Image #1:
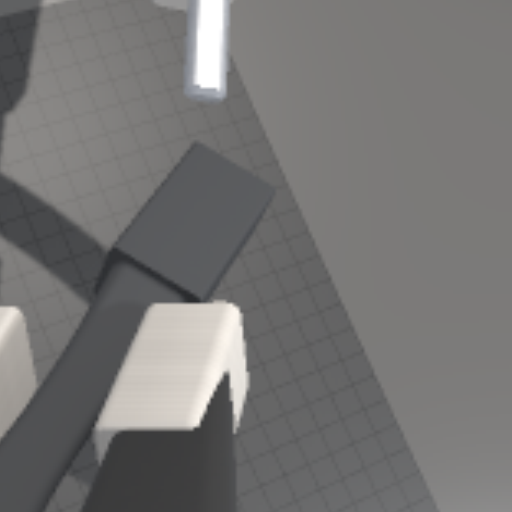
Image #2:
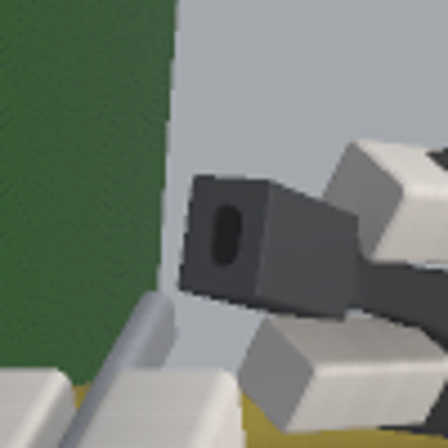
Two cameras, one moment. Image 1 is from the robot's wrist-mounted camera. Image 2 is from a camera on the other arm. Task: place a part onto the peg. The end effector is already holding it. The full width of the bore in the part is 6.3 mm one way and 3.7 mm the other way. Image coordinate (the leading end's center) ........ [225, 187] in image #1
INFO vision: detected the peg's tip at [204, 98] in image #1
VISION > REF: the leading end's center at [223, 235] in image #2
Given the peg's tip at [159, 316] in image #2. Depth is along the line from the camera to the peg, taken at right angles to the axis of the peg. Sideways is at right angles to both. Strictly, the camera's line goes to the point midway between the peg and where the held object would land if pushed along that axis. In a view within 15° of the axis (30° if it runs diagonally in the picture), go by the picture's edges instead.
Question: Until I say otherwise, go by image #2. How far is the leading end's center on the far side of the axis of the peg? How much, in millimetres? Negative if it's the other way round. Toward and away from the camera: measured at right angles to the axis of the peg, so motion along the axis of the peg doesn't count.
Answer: -3.5
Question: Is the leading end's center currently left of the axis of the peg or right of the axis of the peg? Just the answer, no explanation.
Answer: Right
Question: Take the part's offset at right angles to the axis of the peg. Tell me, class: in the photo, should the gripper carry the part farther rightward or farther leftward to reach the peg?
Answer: It should carry it farther leftward.
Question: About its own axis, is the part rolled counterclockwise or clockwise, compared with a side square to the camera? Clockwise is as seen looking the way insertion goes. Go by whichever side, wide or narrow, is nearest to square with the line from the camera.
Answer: Clockwise
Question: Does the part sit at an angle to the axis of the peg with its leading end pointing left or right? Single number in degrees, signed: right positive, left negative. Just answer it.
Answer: -28
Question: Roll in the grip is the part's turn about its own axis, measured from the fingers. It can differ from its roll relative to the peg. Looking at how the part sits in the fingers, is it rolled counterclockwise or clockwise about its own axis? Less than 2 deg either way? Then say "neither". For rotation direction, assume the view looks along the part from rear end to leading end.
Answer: Clockwise
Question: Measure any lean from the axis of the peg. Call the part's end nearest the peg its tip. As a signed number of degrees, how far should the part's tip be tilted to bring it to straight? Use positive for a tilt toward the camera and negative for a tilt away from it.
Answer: -20°
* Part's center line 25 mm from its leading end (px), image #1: [133, 313]
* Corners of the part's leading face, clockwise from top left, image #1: [196, 138], [278, 187], [252, 234], [173, 187]
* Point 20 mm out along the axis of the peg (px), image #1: [200, 236]
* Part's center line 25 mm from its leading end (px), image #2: [325, 268]
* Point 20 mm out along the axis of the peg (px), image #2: [204, 234]
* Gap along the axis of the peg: 14.4 mm
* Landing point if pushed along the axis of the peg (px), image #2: [192, 295]
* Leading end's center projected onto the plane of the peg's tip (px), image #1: [227, 89]
